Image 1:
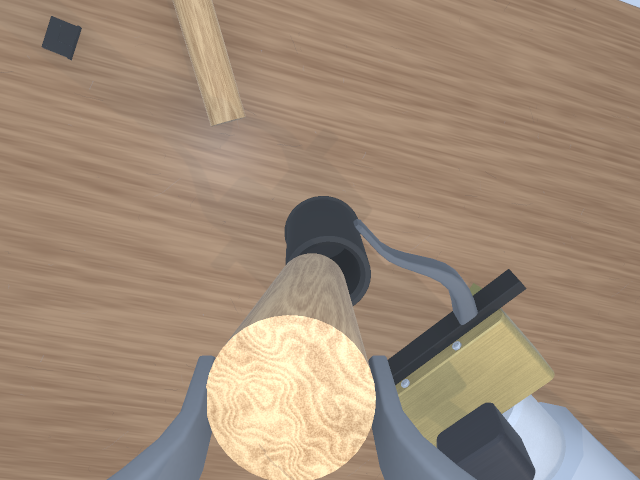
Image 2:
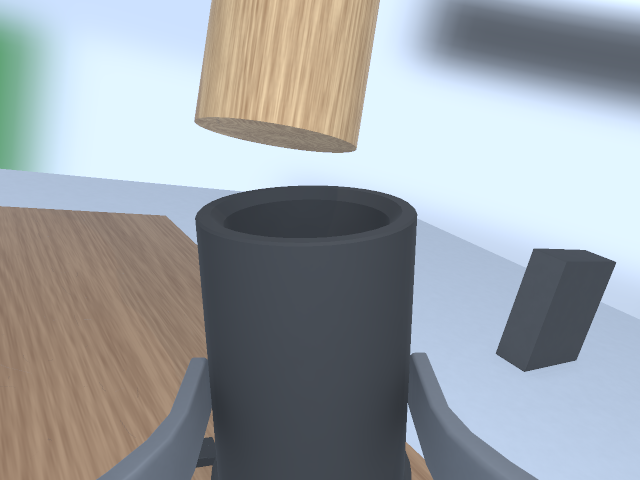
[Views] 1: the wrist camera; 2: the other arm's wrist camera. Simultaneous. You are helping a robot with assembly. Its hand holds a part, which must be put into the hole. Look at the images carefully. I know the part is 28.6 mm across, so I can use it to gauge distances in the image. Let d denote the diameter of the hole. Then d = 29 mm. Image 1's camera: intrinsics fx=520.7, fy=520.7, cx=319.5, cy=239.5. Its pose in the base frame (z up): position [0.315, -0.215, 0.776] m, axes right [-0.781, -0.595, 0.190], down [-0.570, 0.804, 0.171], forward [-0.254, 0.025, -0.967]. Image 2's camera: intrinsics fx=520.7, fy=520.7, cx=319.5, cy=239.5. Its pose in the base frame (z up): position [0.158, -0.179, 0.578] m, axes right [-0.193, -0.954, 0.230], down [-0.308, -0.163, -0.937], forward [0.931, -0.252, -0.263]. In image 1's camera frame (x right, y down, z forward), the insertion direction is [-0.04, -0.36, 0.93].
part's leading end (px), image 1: (311, 287)
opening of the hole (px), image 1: (328, 276)
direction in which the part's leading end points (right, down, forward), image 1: [0.01, -0.05, 1.00]
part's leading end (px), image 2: (276, 136)
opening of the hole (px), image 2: (306, 208)
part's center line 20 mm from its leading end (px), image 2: (293, 22)
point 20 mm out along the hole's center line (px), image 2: (304, 89)
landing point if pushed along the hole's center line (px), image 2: (278, 201)
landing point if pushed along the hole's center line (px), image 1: (311, 275)
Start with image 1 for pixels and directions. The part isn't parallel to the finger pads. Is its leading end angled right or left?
right
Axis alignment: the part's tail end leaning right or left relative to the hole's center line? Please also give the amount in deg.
left, 1°
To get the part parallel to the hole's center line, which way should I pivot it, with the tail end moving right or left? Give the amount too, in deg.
right, 1°
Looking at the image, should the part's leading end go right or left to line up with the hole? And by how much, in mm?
right, 7.3 mm
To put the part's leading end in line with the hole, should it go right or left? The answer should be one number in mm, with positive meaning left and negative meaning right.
-7.3
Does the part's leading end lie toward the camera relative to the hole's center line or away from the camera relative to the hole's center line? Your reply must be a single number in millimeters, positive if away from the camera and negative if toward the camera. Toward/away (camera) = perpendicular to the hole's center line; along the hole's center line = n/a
-1.2
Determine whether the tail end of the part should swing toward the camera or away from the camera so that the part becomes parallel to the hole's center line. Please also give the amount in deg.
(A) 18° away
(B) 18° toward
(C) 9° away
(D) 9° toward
A
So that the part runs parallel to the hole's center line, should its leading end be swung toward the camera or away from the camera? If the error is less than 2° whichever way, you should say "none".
toward
